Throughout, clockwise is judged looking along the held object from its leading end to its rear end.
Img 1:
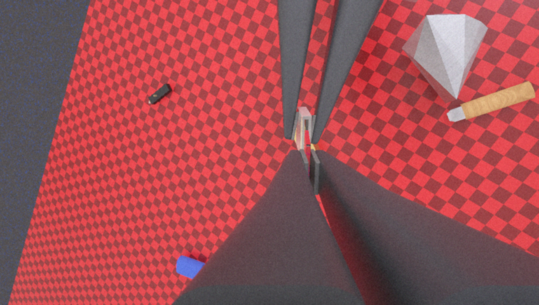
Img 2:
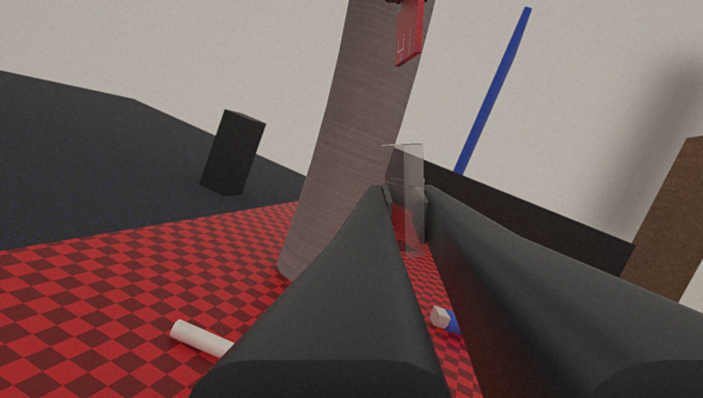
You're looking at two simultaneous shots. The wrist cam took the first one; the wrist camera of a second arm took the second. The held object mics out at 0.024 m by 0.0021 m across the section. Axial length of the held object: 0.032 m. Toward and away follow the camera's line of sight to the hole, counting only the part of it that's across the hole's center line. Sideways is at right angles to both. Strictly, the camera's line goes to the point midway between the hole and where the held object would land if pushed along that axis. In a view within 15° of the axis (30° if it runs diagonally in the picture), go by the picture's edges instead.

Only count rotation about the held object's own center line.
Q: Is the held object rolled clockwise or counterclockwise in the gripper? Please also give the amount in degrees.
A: 0°
